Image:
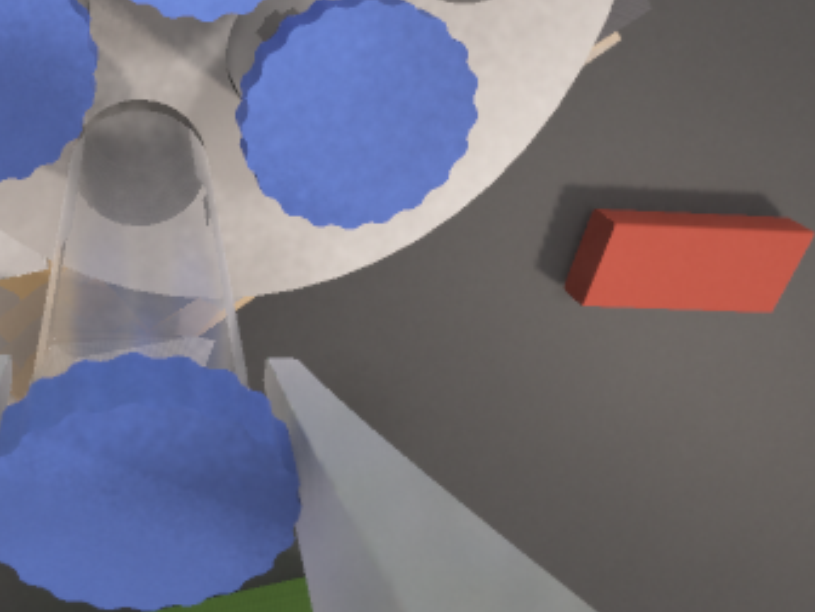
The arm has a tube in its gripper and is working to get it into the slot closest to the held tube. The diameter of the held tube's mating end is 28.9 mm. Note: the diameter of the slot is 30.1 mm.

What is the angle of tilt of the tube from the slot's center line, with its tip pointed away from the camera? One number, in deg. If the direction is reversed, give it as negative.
-5
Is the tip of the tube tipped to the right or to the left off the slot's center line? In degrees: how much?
Right, 1°
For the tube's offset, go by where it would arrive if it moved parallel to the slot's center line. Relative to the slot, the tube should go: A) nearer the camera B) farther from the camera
B
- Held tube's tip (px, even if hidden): (139, 174)
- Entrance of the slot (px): (139, 165)
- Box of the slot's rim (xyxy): [72, 99, 206, 225]
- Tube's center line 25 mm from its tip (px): (139, 239)
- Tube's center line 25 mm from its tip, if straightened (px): (141, 227)
